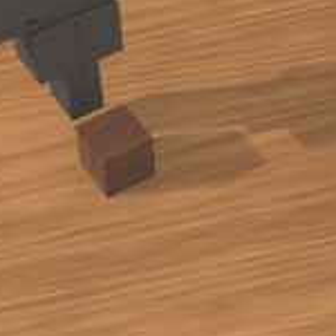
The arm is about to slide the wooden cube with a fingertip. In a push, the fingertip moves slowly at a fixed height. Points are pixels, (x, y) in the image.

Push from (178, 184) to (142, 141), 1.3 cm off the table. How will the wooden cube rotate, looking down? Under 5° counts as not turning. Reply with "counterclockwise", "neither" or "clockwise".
counterclockwise
